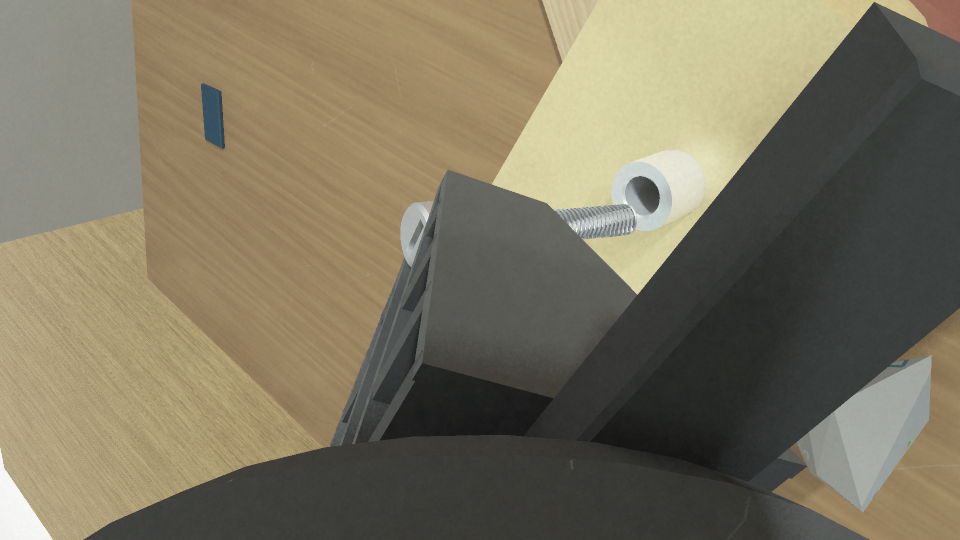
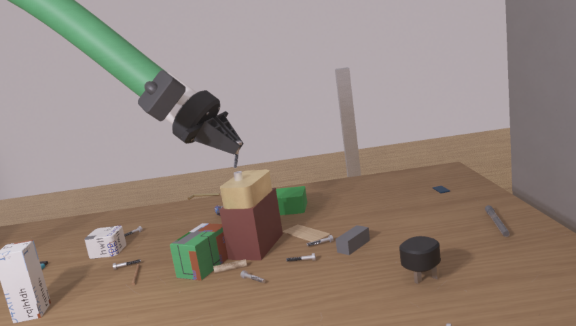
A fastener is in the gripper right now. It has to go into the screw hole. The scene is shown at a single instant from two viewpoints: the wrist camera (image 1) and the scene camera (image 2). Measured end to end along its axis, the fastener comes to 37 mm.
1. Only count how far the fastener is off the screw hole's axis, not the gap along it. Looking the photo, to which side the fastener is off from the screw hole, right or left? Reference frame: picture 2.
Left
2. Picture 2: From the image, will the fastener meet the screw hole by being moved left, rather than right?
No
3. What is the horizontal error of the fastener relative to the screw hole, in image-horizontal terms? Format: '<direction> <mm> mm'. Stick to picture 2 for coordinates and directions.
left 2.4 mm
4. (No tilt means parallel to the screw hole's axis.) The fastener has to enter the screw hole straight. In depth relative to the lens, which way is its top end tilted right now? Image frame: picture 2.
Toward the lens
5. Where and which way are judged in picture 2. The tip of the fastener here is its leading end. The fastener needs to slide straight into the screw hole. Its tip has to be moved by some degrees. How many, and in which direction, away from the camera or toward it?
5 degrees, toward the camera.
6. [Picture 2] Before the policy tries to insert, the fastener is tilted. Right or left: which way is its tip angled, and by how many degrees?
Left, 16 degrees
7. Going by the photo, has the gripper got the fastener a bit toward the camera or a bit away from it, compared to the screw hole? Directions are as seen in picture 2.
A bit away from the camera, 1.3 mm.
